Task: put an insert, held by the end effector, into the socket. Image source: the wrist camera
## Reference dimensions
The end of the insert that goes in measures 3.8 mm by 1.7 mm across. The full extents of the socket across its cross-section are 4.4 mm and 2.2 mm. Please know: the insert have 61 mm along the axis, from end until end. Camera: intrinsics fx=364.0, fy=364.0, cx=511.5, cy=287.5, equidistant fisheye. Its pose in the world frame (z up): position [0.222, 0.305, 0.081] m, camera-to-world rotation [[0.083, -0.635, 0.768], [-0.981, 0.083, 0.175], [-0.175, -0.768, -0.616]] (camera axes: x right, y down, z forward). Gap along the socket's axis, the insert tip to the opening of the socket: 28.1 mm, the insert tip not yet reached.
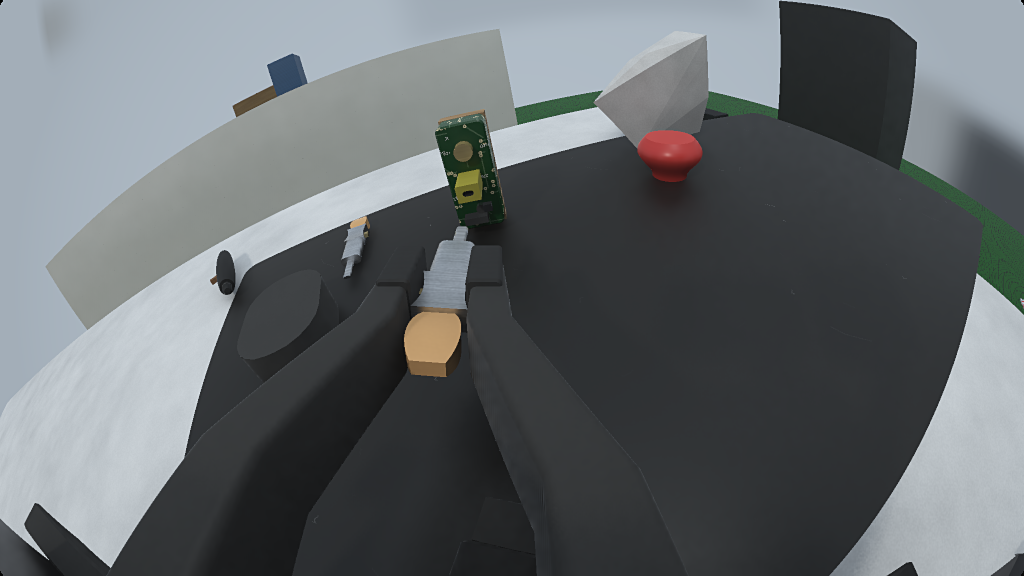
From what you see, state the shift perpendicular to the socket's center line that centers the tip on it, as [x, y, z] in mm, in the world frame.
[0.0, 0.0, -0.2]

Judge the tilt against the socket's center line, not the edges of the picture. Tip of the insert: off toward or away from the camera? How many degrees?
Away, 6°

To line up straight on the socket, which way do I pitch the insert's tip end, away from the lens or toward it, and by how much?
Toward the lens, 6°

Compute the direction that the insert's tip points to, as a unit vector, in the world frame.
[0.99, 0.12, -0.11]

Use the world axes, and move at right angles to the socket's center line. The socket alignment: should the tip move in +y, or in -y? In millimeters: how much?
0.0 mm

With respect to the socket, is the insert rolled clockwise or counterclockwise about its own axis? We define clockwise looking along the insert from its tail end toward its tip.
clockwise

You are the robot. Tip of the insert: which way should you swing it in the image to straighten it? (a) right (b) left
b

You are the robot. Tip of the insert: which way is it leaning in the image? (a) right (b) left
a

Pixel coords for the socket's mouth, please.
[468, 193]

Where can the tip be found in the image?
[462, 228]

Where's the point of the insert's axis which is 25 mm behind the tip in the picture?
[452, 266]

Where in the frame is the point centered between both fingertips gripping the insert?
[450, 279]

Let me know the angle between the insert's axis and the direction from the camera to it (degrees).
24

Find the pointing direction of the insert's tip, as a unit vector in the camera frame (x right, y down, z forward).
[-0.02, -0.53, 0.85]

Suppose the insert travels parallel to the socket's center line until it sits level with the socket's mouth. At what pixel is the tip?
[468, 193]
